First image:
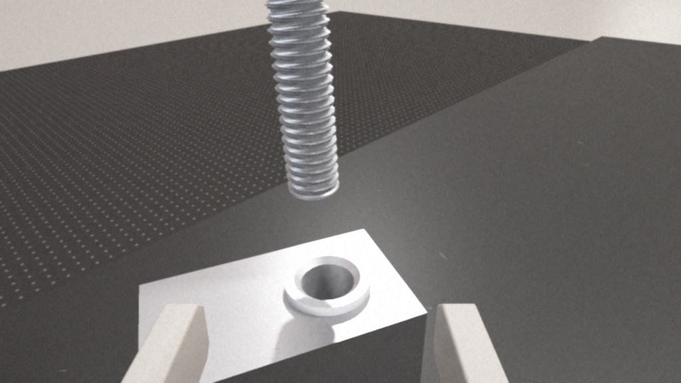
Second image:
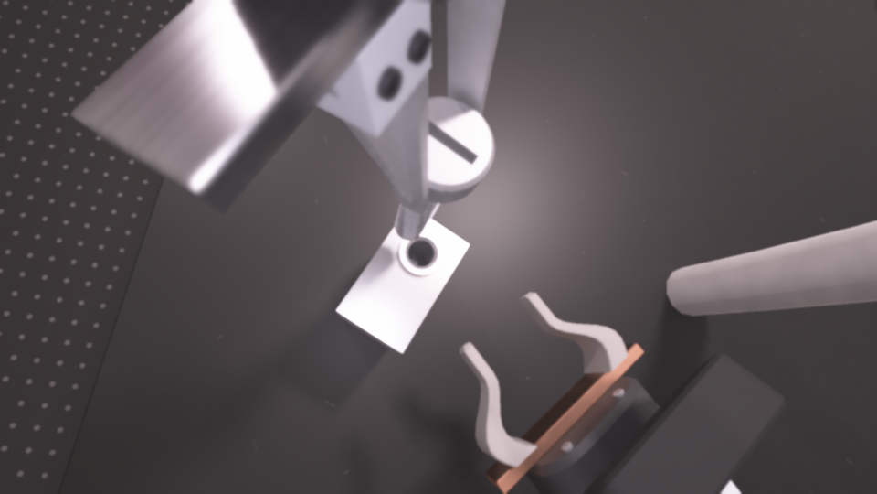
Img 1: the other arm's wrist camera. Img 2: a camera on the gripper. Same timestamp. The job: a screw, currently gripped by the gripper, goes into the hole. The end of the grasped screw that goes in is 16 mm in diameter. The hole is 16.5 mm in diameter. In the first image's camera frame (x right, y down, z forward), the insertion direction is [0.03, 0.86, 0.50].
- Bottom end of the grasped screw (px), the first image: [314, 188]
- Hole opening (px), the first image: [327, 276]
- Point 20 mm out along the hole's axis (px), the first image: [324, 222]
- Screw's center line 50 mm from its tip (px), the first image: [297, 14]
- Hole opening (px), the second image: [421, 252]
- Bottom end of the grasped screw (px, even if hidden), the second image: [408, 226]
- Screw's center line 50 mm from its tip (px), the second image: [421, 197]
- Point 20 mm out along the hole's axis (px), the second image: [427, 245]
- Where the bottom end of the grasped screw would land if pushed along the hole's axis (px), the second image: [403, 237]
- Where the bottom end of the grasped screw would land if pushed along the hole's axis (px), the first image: [317, 248]

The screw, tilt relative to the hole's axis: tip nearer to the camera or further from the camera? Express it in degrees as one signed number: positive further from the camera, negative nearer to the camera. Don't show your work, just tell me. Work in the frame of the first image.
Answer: 0

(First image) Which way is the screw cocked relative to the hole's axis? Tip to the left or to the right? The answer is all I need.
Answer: Right

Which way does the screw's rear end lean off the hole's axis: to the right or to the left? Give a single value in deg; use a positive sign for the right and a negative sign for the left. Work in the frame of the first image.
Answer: -2

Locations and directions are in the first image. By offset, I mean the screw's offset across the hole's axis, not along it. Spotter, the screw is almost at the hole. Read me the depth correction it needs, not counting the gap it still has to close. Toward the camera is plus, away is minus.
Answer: +14 mm

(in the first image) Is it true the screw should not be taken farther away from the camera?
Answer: Yes

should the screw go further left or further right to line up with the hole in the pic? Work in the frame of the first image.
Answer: further right

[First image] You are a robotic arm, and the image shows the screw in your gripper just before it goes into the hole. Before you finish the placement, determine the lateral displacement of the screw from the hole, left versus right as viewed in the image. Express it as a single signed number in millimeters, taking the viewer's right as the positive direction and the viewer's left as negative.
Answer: -2 mm

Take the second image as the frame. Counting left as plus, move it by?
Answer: -11 mm

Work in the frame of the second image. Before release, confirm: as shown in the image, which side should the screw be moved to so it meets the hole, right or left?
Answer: Right
